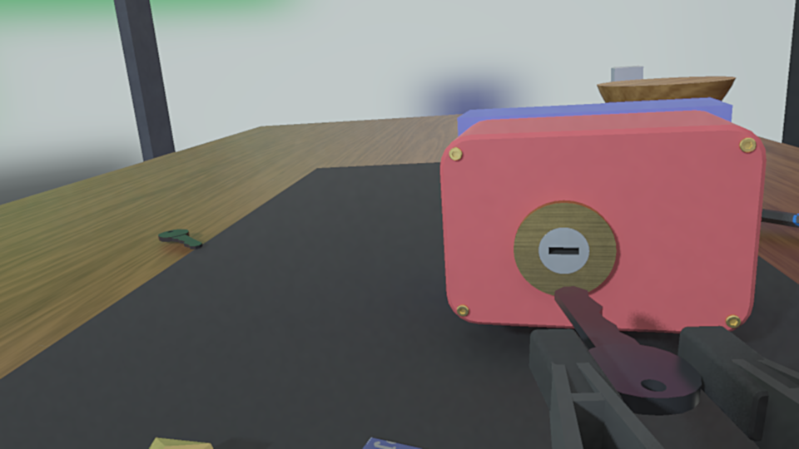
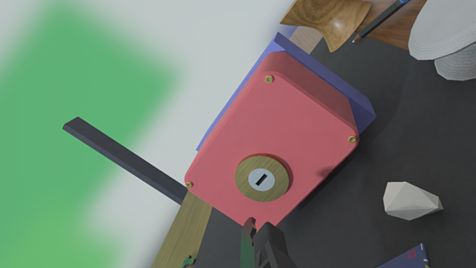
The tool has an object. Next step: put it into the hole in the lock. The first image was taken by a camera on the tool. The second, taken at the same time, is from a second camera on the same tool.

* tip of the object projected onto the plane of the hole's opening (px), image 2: (259, 176)
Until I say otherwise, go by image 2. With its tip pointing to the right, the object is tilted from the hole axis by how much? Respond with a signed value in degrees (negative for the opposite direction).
-6
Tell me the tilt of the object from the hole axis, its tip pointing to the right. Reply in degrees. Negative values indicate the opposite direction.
-6
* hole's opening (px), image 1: (563, 250)
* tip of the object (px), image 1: (568, 290)
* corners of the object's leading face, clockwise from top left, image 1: (563, 286), (574, 286), (574, 294), (563, 294)
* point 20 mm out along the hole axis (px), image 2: (256, 201)
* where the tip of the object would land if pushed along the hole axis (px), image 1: (567, 243)
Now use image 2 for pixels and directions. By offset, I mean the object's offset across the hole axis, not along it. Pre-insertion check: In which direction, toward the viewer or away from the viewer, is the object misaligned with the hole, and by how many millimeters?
Toward the viewer, 2.1 mm
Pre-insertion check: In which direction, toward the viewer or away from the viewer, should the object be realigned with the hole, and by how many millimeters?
Away from the viewer, 2.1 mm
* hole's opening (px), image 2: (261, 179)
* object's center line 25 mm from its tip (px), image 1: (605, 335)
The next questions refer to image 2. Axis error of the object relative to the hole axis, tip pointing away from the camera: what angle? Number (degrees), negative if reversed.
15
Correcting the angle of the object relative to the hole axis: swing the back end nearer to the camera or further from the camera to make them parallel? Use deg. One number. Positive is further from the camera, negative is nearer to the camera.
15
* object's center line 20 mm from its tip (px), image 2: (249, 243)
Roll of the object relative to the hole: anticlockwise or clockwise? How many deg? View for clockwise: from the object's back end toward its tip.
clockwise, 3°
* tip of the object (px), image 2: (249, 220)
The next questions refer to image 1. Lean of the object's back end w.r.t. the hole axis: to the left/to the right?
right
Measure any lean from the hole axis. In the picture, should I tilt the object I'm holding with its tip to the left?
No
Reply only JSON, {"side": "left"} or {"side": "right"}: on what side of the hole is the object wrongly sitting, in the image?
{"side": "right"}
